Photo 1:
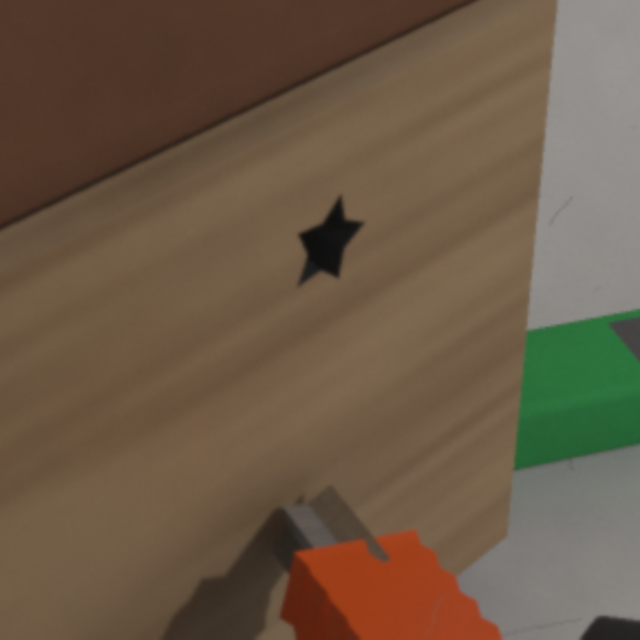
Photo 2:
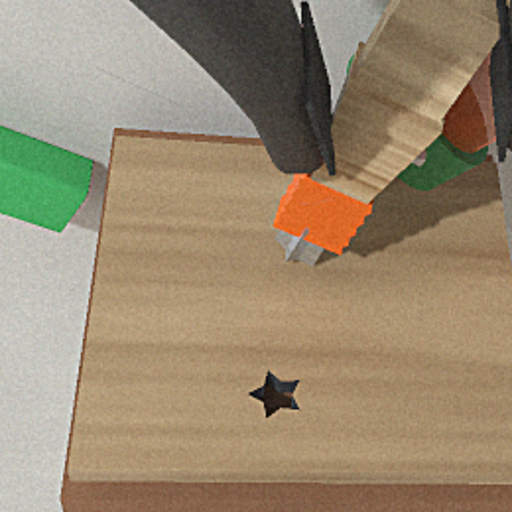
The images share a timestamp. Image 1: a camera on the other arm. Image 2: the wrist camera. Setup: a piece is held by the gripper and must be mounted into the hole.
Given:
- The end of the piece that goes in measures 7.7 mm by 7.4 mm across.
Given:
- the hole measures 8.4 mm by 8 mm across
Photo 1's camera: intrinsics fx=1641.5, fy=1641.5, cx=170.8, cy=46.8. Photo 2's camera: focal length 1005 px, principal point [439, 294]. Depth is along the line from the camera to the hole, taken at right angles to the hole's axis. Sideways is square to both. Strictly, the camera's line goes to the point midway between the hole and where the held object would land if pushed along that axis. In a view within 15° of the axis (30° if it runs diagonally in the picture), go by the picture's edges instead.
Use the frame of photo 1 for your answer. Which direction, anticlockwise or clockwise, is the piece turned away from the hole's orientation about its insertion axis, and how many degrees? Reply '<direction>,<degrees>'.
clockwise,12
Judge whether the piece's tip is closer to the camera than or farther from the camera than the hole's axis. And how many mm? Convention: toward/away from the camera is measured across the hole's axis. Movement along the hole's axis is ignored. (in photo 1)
farther, 18 mm
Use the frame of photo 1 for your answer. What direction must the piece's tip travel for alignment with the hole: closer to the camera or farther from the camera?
closer
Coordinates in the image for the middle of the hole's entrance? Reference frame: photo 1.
[328, 243]
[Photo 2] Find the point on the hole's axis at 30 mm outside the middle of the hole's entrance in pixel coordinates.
[288, 282]
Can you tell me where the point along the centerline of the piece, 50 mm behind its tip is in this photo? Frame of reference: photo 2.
[431, 37]
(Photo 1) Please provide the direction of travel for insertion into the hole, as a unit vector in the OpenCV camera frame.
[-0.67, -0.33, 0.67]
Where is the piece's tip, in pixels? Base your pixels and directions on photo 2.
[296, 248]
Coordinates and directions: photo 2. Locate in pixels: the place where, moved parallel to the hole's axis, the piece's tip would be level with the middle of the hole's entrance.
[296, 252]
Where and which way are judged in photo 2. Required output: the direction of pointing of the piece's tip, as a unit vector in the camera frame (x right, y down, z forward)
[-0.46, 0.52, 0.72]
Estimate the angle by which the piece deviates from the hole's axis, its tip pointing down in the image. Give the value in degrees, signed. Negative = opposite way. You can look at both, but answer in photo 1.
-12
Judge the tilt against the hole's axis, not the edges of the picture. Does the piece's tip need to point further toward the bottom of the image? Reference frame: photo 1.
Yes
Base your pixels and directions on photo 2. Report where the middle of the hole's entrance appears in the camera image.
[276, 394]
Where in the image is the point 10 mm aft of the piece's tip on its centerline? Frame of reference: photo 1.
[369, 600]
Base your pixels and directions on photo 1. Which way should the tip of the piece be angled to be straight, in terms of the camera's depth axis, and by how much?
Toward the camera, 11°
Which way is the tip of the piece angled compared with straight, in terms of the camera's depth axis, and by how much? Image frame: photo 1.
Away from the camera, 11°
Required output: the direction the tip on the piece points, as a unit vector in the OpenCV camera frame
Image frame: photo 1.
[-0.42, -0.41, 0.81]
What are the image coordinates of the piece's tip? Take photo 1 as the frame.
[308, 521]
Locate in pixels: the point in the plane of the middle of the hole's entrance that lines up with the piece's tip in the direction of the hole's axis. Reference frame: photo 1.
[299, 514]
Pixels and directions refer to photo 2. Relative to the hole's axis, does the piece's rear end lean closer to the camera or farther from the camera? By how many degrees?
farther, 1°
